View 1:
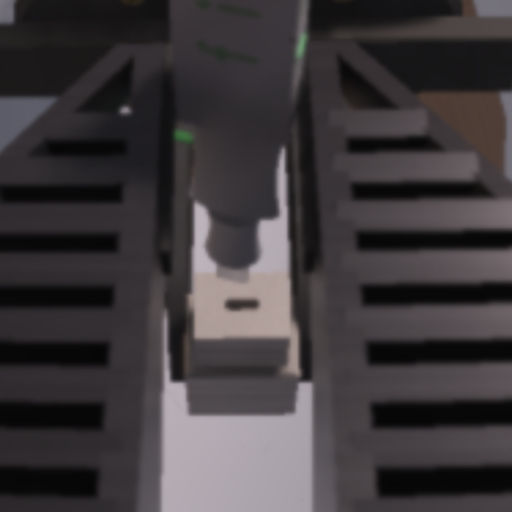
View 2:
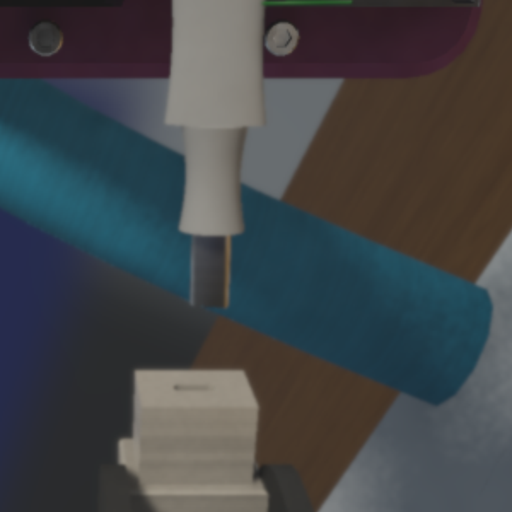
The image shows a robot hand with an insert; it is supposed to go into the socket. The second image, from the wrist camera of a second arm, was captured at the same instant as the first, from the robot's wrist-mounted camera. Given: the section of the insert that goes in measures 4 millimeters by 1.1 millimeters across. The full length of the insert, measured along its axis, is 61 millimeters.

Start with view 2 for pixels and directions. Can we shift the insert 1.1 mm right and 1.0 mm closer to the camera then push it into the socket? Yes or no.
No. That move goes the wrong way. Swing the insert's rear end 2° closer to the camera, pivoting on its leading end. Roll it 15° counterclockwise, as seen from its rear end. Move the insert 1.1 mm left and 1.0 mm closer to the camera. Then push it straight in.
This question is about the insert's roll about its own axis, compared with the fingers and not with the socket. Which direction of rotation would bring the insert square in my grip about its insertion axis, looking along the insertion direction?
Counterclockwise
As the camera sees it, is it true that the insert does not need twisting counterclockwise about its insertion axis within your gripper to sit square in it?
No
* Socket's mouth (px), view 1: (242,304)
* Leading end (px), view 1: (232,277)
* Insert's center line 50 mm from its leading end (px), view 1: (239,30)
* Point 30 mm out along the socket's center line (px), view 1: (242,180)
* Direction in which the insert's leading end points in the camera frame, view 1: [0.08, 0.48, 0.87]
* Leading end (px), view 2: (209,305)
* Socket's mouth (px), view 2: (194,387)
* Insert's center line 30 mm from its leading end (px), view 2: (218,6)
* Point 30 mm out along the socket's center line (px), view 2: (209,106)
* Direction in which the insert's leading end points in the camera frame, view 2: [0.02, 0.94, 0.33]
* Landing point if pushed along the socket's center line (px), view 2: (204,384)
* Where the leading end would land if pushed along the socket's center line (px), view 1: (232,310)
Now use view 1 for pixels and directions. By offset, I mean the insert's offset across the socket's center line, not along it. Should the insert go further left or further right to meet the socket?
right
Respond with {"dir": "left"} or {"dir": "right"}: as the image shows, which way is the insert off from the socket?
{"dir": "left"}
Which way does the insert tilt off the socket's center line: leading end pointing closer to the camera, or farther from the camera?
Farther
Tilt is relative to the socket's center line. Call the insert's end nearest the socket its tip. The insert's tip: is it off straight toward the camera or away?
Away, by 3°.
